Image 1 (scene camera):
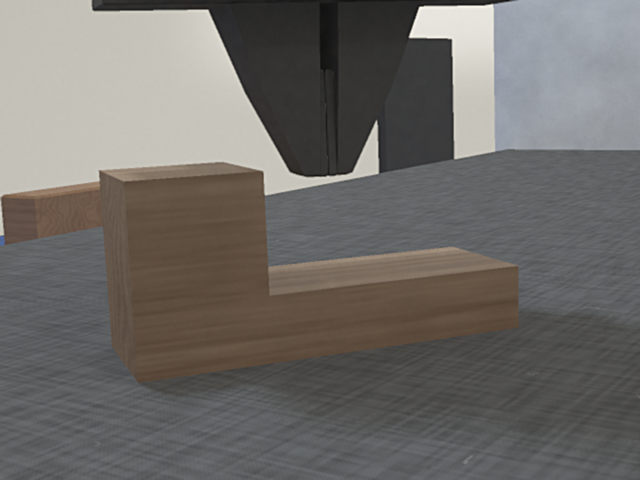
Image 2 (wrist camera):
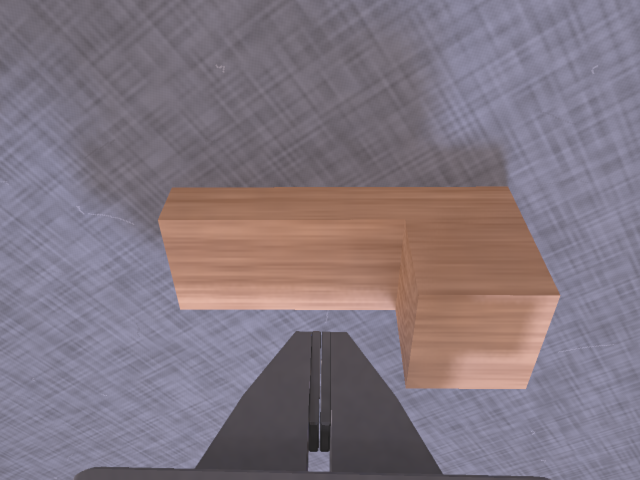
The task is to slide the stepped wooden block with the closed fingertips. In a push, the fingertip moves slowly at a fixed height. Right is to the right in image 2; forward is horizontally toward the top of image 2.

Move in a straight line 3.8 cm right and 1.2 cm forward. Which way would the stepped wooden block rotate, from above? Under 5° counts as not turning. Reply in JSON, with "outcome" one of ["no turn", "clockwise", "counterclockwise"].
{"outcome": "no turn"}
